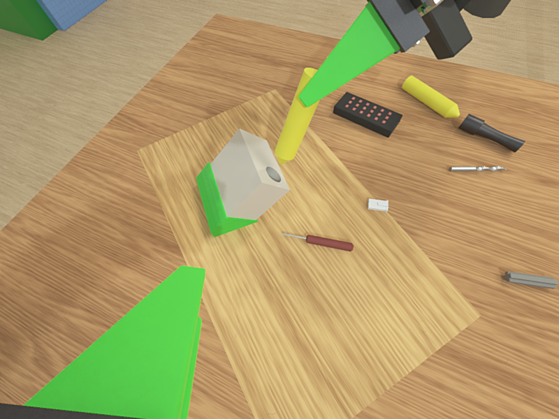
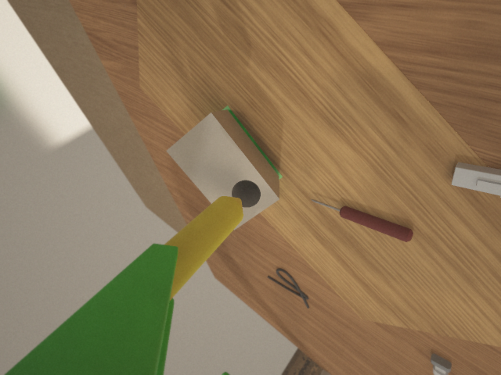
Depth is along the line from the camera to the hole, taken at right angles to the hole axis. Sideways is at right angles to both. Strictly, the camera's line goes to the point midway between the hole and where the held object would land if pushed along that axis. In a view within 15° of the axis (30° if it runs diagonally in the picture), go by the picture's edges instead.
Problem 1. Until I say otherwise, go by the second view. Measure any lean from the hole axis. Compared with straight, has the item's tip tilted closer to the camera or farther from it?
Closer to the camera.
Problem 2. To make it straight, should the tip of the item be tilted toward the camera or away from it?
The tip should be tilted 17.5° away from the camera.
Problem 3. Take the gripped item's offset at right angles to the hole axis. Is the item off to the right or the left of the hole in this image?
The left
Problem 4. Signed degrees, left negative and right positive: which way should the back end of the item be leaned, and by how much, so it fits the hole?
+16.8°
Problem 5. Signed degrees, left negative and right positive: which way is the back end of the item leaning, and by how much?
-16.8°
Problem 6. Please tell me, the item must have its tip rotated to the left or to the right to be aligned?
To the left.
